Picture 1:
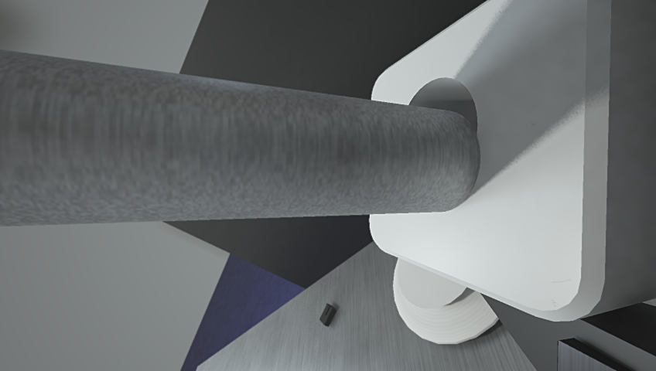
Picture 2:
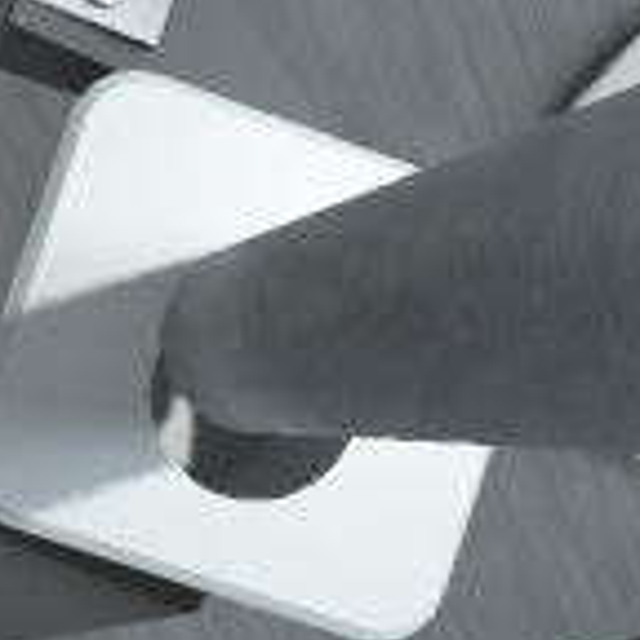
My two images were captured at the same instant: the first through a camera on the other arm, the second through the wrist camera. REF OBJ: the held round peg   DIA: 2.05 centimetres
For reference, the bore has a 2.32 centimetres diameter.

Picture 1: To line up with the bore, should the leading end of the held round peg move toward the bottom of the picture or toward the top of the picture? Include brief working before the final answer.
Tip at (437,162), bore at (431,135)
Gap along the axis ≈ 0.2 mm
Pushed straight in, it lands at (438,162)
Its miss has a component of 26.3 px toward the bottom of the picture
Scale that way ≈ 4.84 px/mm
Offset = 26.3 / 4.84 = 5.4 mm
=> Up

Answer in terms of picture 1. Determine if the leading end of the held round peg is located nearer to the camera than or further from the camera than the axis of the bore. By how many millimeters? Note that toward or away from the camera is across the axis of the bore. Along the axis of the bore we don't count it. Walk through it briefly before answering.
Picture 1: tip at (437,162), bore at (431,135)
Picture 2: tip at (254,337), bore at (255,395)
Let g be the gap along the axis, d the offset away from picture 1's camera, and s the offset downward in picture 1
s ≈ 5.4 mm
In picture 1 it looks -2.0 mm out along the axis: 0.76 g + 0.65 d - 0.04 s = -2.0
In picture 2 it looks 0.0 mm out along the axis: 0.27 g + 0.84 d + 0.47 s = 0.0
Solving: g = 0.3 mm, d = -3.1 mm
=> Nearer, 3.1 mm

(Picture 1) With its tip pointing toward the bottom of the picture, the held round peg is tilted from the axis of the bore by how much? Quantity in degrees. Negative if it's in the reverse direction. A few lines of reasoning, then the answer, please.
Tip at (437,162)
50 mm back along its center line: (155,148)
If it were straight, that would be at (156,148)
The difference has a component of 0.7 px toward the top of the picture
At about 7.14 px/mm, that's 0.7 / 7.14 = 0.1 mm
Its rear end leans asin(0.1 / 50) = 0° that way
=> 0
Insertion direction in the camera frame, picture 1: [0.93, 0.01, 0.36]
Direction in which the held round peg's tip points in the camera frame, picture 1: [0.93, 0.01, 0.37]
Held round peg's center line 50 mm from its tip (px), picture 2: (431,309)
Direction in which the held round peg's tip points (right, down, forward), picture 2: [-0.09, -0.01, 1.00]
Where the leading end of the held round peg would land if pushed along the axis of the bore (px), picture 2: (253,337)
